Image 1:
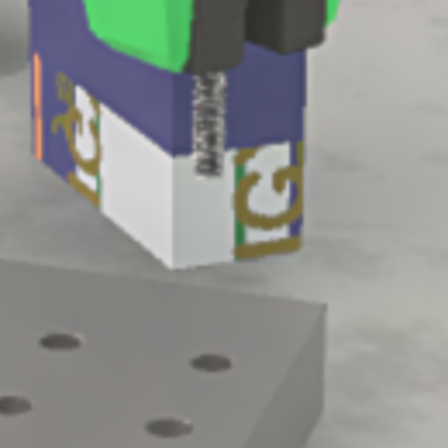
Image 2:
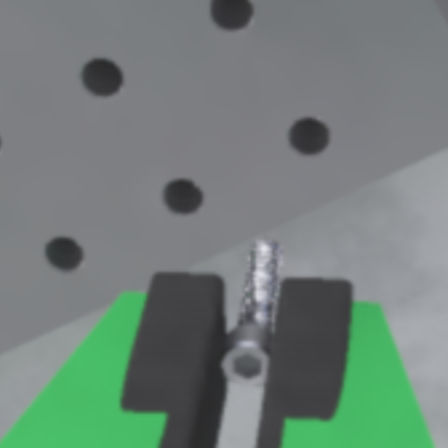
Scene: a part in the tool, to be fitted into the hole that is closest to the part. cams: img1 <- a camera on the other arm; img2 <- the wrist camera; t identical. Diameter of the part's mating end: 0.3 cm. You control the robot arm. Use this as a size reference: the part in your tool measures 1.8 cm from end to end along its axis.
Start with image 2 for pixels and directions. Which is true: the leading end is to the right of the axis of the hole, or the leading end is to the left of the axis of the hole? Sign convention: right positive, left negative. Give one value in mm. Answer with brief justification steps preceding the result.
Leading end at (267, 252), hole at (309, 137)
Gap along the axis ≈ 20.4 mm
Pushed straight in, it lands at (287, 150)
Its miss has a component of 19.4 px left
Scale that way ≈ 9.76 px/mm
Offset = 19.4 / 9.76 = 2.0 mm
Answer: -2.0
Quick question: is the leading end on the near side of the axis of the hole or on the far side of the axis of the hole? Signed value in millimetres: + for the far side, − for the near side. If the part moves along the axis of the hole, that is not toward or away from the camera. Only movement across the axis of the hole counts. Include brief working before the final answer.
Image 2: leading end at (267, 252), hole at (309, 137)
Image 1: leading end at (208, 174), hole at (211, 361)
Let g be the gap along the axis, d the offset away from image 2's camera, and s the offset to the right in image 2
s ≈ -2.0 mm
In image 2 it looks 10.9 mm out along the axis: 0.45 g + 0.89 d + 0.01 s = 10.9
In image 1 it looks 17.4 mm out along the axis: 0.91 g - 0.34 d + 0.24 s = 17.4
Solving: g = 20.4 mm, d = 2.0 mm
Answer: 2.0
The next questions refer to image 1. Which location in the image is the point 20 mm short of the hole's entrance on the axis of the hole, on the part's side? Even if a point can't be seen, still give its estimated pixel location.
(213, 168)
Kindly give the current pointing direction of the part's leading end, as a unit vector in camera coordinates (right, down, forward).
[-0.11, 0.84, 0.52]
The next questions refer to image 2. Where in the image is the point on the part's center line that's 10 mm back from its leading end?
(256, 312)
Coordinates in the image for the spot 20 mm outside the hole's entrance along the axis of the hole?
(292, 235)
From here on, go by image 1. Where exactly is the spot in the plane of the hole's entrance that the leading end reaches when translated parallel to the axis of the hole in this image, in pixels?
(206, 373)
